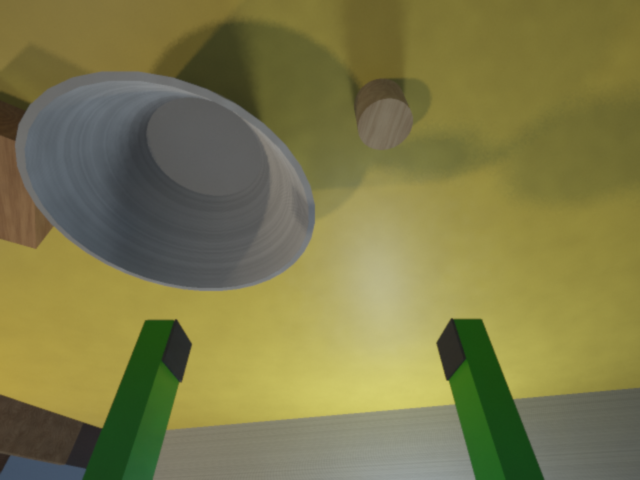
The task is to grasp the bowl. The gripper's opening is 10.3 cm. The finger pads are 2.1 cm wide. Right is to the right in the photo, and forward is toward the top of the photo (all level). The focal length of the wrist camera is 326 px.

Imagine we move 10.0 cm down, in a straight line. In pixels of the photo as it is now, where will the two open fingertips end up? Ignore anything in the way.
[229, 180] and [399, 180]

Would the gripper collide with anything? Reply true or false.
false

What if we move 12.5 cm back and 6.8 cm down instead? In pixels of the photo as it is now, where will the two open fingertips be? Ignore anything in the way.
[253, 327] and [379, 327]

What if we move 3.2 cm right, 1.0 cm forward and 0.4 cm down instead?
[263, 309] and [528, 308]

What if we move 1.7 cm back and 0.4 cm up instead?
[195, 360] and [434, 358]

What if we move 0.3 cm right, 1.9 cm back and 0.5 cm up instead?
[202, 362] and [440, 361]

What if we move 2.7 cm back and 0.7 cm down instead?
[206, 345] and [423, 344]

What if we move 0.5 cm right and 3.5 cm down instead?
[215, 263] and [433, 263]

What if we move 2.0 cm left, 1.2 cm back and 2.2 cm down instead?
[163, 300] and [381, 299]

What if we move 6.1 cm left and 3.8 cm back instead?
[82, 370] and [296, 369]
